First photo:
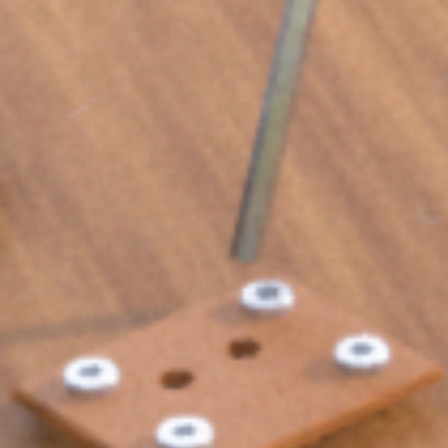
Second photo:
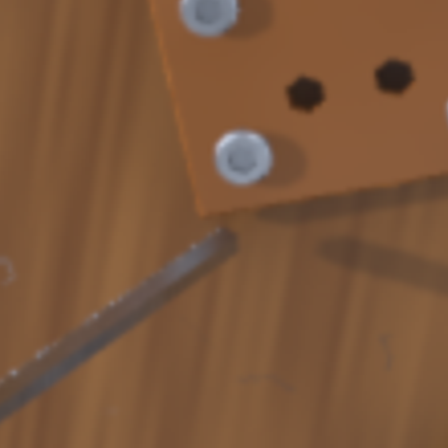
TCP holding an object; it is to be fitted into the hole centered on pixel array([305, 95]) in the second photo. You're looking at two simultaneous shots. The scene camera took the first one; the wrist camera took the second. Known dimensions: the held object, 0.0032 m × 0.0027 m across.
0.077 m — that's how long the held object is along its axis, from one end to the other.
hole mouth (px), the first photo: (242, 348)
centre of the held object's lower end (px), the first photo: (244, 259)
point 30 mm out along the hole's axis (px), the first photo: (221, 77)
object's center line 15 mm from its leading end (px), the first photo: (276, 117)
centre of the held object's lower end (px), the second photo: (226, 241)
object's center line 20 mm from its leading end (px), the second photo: (120, 316)
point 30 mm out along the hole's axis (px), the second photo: (264, 179)
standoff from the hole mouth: 1 mm
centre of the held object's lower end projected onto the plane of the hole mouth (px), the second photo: (227, 239)
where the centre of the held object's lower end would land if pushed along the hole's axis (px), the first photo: (244, 264)
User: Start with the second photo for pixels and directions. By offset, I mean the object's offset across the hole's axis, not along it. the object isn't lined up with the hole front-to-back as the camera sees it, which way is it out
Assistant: back, away from the camera
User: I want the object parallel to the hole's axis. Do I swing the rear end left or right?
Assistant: right
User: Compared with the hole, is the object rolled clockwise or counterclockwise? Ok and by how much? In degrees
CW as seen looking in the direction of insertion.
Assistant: Hard to tell from this view: probably between 22.0° clockwise and 7.0° counterclockwise. I'd look again from closer, or from another side.
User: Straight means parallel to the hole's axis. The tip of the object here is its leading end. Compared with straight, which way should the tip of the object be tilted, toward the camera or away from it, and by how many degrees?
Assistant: Away from the camera, 13.1°
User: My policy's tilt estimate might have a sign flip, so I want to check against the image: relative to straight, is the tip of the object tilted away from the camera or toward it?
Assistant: The tip is tilted toward the camera.
